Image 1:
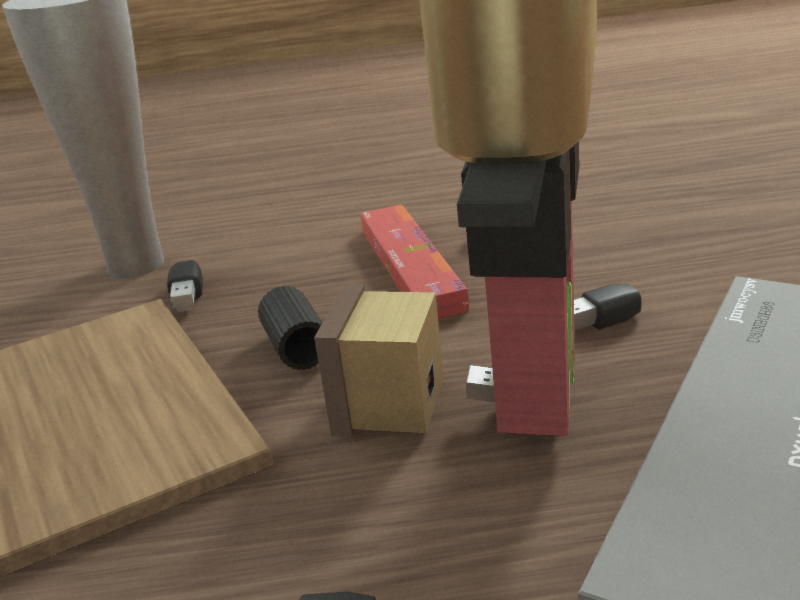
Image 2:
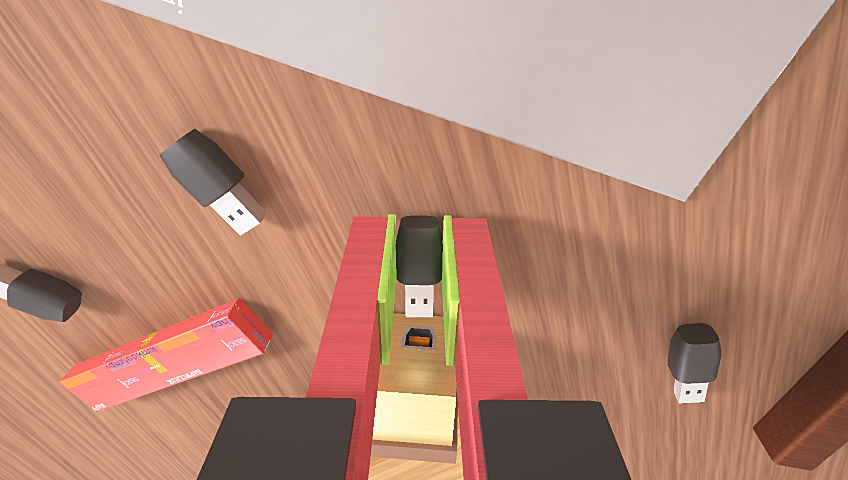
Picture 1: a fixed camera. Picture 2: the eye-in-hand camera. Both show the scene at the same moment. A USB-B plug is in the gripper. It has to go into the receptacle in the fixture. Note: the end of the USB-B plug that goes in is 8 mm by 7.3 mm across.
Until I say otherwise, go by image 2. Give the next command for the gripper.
Tilt the USB-B plug's back end 8° towards the camera, pivoting on its tip. Roll it 4° clockwise, as seen from its back end. Then guide it straight in.
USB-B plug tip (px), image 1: [467, 383]
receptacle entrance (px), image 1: [430, 381]
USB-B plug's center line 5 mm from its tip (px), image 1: [484, 385]
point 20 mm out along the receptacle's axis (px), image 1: [497, 384]
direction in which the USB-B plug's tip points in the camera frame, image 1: [-0.98, -0.12, 0.15]
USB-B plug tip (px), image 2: [419, 310]
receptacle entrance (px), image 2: [419, 337]
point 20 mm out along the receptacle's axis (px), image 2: [420, 287]
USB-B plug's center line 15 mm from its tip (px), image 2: [419, 266]
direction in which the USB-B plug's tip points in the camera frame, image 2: [0.00, 0.90, 0.43]
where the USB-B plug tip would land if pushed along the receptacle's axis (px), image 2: [419, 337]
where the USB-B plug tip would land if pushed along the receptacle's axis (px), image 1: [430, 381]
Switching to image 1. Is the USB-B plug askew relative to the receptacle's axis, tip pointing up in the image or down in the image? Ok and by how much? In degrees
5° up
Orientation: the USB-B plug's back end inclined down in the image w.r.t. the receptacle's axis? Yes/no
yes
